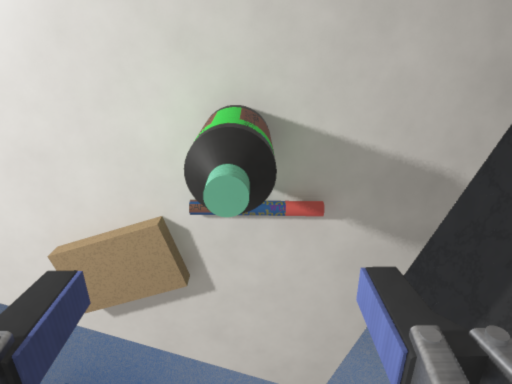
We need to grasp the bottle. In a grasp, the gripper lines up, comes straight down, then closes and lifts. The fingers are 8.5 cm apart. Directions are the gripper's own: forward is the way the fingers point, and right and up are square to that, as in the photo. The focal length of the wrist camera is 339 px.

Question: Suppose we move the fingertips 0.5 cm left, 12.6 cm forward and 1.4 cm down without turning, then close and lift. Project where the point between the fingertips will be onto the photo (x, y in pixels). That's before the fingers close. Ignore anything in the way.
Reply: (231, 181)

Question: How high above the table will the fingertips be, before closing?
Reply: 11.8 cm

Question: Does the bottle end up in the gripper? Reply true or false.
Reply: true

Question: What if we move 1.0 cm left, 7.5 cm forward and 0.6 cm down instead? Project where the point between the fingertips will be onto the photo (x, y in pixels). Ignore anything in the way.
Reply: (215, 202)

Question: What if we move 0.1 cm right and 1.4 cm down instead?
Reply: (228, 319)

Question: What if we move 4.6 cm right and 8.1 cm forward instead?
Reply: (321, 186)

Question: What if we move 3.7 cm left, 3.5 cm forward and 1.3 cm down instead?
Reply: (143, 257)

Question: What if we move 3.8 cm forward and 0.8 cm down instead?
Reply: (230, 242)

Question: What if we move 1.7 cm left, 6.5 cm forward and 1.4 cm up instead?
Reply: (195, 173)

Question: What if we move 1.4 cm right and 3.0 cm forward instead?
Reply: (263, 235)

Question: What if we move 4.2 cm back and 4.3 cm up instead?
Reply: (188, 232)
